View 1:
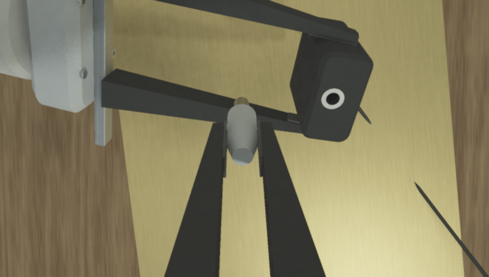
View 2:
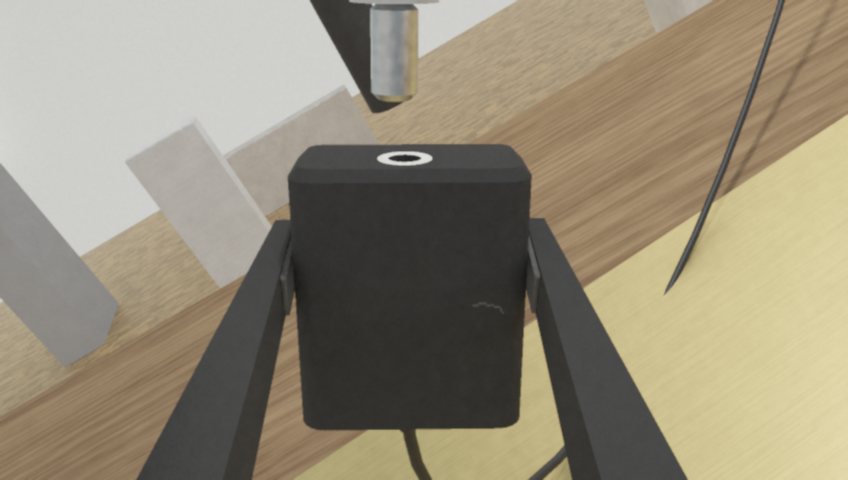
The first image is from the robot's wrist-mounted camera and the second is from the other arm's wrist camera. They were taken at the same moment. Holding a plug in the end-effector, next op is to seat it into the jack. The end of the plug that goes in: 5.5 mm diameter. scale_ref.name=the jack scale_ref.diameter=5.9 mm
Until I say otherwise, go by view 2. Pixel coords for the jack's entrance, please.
(404, 158)
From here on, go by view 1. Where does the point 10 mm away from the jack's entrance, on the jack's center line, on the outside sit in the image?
(337, 110)
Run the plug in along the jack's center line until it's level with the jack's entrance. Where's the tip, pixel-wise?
(240, 83)
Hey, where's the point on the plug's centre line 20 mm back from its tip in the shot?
(242, 129)
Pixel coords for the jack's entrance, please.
(332, 98)
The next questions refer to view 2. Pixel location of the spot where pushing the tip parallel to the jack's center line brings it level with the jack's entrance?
(396, 233)
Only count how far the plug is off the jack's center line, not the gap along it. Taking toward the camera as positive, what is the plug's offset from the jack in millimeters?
39.6 mm
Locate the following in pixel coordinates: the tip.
(394, 98)
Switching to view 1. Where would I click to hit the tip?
(241, 102)
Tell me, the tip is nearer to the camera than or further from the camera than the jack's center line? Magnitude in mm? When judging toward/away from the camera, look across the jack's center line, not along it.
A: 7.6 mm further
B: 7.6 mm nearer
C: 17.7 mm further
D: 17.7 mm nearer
D
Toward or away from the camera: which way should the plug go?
Away from the camera
